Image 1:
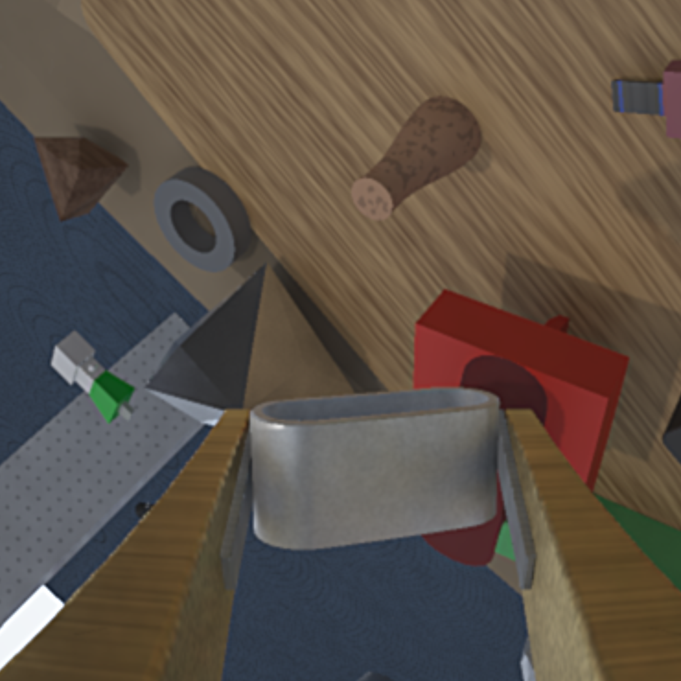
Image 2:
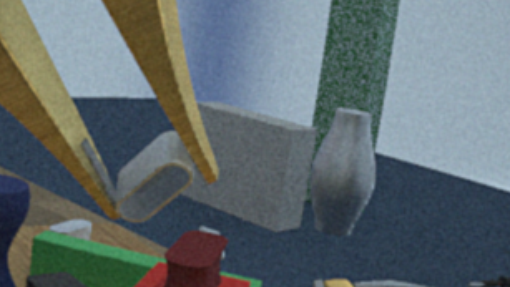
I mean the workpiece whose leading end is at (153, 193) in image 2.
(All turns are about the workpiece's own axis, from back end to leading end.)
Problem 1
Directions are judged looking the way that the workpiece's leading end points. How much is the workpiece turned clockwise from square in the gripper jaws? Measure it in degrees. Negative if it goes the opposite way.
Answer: 21
